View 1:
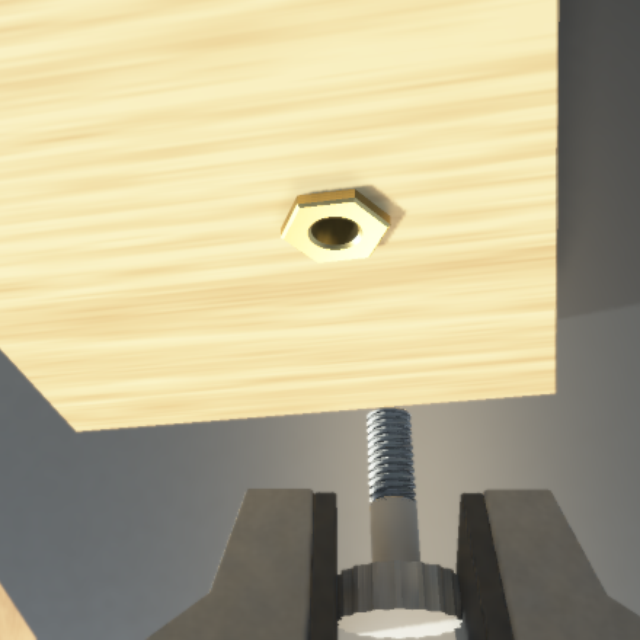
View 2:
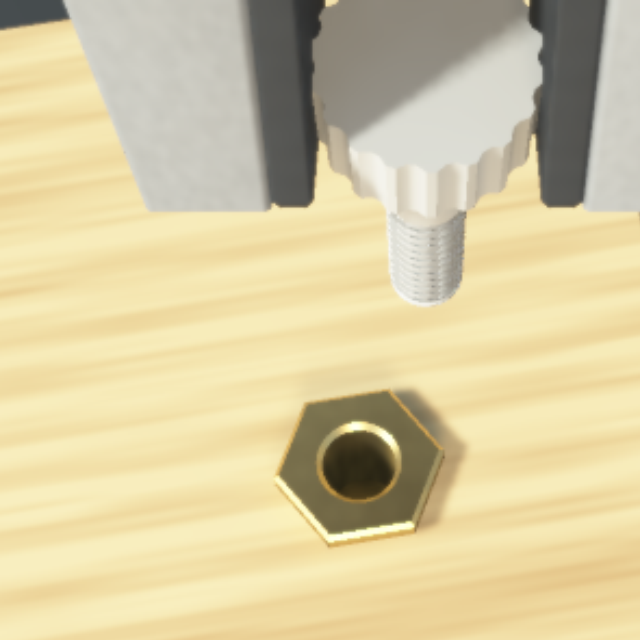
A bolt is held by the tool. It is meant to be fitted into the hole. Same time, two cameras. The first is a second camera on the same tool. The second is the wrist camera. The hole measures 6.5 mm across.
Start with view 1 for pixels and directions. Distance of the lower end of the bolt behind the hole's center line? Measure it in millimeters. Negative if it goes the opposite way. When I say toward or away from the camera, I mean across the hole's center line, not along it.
-1.6
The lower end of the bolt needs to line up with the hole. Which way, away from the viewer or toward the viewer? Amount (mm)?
1.6 mm away
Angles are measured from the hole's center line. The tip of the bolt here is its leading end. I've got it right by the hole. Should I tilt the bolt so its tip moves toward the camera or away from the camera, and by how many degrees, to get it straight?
Tip away from the camera, 2°
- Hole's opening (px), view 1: (335, 233)
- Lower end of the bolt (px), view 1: (388, 415)
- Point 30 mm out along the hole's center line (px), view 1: (335, 455)
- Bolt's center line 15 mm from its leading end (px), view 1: (396, 564)
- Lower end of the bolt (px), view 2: (426, 273)
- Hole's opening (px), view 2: (358, 462)
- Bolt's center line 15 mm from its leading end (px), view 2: (426, 127)
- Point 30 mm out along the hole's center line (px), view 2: (332, 266)
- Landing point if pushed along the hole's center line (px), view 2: (426, 443)
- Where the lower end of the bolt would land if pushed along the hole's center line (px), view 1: (379, 225)
